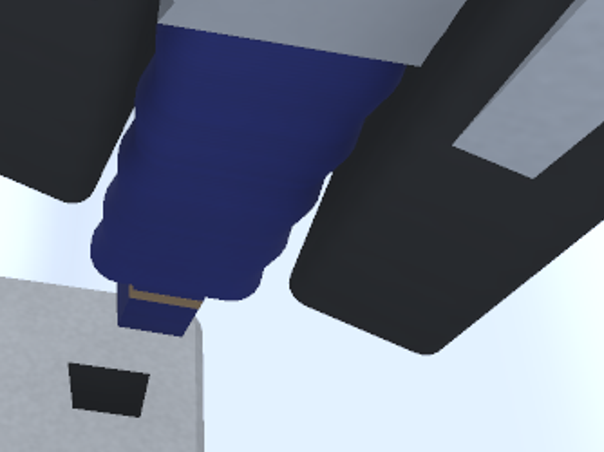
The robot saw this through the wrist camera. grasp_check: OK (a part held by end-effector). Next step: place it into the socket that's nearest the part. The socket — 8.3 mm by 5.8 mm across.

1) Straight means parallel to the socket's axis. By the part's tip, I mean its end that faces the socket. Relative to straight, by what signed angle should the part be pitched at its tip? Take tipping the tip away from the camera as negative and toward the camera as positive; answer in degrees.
+20°

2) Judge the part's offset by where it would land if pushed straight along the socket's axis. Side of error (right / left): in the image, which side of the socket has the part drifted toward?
Right

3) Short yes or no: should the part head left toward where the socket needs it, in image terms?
Yes
